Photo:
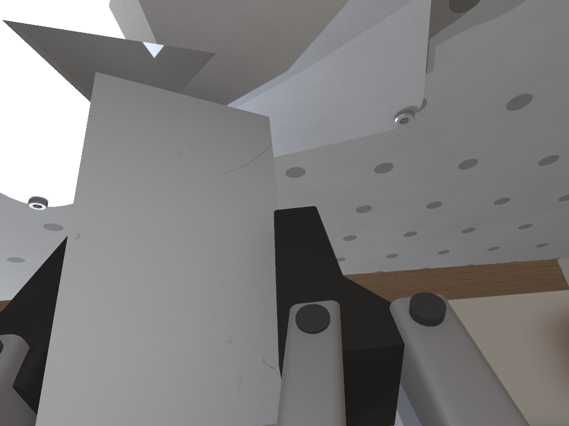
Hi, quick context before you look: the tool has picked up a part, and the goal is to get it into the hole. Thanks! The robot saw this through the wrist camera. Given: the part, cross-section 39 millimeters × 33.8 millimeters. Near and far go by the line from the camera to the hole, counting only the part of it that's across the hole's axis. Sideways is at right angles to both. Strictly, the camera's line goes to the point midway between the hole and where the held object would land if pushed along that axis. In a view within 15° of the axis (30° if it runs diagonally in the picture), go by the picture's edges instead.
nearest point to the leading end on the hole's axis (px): (119, 105)
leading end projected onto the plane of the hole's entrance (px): (181, 103)
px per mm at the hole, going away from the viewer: 3.1
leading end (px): (180, 127)
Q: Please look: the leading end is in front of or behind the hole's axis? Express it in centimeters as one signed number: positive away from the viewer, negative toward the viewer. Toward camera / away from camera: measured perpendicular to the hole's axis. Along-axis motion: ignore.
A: 0.39
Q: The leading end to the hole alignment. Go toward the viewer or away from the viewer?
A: toward
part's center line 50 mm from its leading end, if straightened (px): (169, 331)
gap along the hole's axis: 0.80 cm
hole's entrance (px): (123, 80)
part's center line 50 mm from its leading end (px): (174, 331)
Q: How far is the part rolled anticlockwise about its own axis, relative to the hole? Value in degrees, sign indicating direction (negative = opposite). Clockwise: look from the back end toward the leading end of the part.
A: -12
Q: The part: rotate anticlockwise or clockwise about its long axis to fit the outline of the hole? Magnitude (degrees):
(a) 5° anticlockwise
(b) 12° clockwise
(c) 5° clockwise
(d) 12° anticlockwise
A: d
